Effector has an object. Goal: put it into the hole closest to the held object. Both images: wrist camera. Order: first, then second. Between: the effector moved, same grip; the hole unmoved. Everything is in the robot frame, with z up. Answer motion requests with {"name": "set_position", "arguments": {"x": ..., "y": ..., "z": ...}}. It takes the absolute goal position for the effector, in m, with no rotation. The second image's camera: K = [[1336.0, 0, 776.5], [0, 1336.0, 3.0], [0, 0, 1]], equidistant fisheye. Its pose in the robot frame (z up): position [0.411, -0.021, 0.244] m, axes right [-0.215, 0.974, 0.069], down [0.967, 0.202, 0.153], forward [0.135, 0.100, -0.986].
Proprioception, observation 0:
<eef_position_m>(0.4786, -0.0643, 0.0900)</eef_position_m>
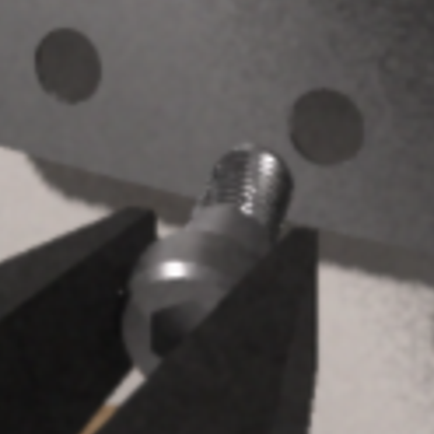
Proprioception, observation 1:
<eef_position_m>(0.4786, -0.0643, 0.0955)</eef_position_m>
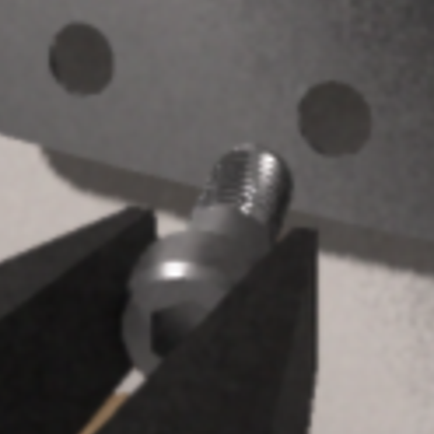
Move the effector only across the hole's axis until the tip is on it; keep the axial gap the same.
{"name": "set_position", "arguments": {"x": 0.4786, "y": -0.0624, "z": 0.0955}}
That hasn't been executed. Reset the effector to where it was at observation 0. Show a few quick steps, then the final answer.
Now at (0.4786, -0.0643, 0.0955)
Move by (0.0000, 0.0000, -0.0055)
x: 0.4786 + 0.0000 = 0.4786
y: -0.0643 + 0.0000 = -0.0643
z: 0.0955 - 0.0055 = 0.0900
Answer: {"name": "set_position", "arguments": {"x": 0.4786, "y": -0.0643, "z": 0.0900}}
